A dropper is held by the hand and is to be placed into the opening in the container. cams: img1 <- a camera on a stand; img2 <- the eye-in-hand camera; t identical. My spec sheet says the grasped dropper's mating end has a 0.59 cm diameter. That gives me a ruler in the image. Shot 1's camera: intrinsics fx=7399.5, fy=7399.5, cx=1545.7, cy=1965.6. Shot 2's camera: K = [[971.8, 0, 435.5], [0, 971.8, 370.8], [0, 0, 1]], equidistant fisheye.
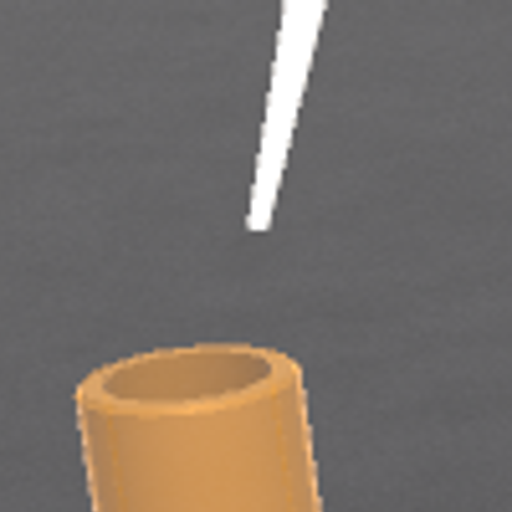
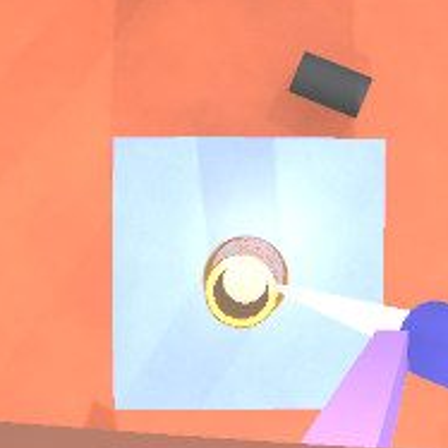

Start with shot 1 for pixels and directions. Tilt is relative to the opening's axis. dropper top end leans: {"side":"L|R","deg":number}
{"side":"R","deg":20}
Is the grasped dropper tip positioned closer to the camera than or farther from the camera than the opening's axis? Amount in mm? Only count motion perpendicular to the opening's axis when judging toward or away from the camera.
Farther, 3 mm
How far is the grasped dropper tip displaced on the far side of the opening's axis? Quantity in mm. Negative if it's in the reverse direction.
+3
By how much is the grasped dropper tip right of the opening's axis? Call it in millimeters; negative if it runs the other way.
+6
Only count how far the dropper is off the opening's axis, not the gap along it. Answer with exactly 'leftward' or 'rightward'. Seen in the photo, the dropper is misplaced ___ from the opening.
rightward
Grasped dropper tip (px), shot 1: (257, 228)
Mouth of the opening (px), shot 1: (187, 376)
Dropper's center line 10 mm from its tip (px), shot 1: (290, 69)
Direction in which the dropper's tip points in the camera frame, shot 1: [-0.27, 0.89, 0.36]
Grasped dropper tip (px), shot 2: (276, 286)
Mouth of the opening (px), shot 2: (241, 291)
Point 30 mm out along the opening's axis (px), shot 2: (238, 299)
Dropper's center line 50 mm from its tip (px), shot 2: (410, 332)
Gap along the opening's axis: 8 mm
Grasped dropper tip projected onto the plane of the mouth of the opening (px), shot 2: (275, 285)
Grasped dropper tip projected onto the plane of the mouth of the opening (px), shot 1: (274, 352)
